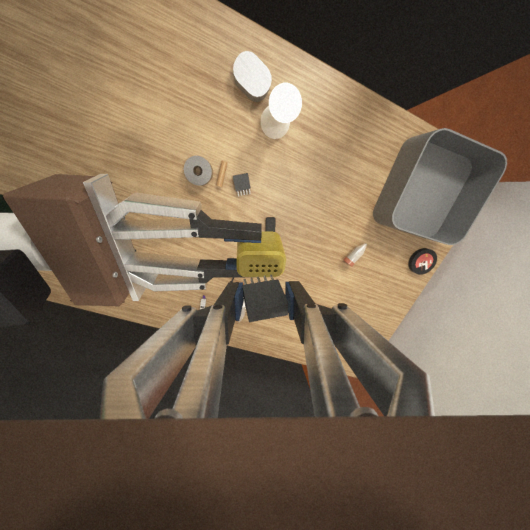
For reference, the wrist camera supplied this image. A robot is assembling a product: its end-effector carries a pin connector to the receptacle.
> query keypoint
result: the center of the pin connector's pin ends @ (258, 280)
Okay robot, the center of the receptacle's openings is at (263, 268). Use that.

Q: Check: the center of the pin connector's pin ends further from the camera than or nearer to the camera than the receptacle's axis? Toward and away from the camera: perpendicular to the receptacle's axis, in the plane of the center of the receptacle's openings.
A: Nearer
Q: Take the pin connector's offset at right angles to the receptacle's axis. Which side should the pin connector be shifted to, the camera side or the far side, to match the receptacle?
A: The far side, 1.7 mm.
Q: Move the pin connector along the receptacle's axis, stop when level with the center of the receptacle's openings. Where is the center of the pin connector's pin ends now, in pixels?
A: (257, 267)
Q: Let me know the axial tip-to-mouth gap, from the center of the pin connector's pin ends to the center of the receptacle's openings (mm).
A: 15.4
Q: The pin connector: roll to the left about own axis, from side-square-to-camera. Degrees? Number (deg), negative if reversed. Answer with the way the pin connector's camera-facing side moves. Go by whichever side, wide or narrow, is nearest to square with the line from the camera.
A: -12
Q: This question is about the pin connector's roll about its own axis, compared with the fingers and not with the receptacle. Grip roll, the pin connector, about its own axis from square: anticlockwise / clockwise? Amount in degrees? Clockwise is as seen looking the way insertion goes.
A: 0 degrees
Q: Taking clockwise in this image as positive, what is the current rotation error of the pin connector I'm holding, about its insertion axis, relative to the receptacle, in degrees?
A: -4°
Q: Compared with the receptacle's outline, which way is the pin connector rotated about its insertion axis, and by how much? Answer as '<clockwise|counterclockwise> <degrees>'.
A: counterclockwise 4
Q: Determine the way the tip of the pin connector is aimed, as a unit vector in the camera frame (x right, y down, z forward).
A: [-0.22, -0.60, 0.77]
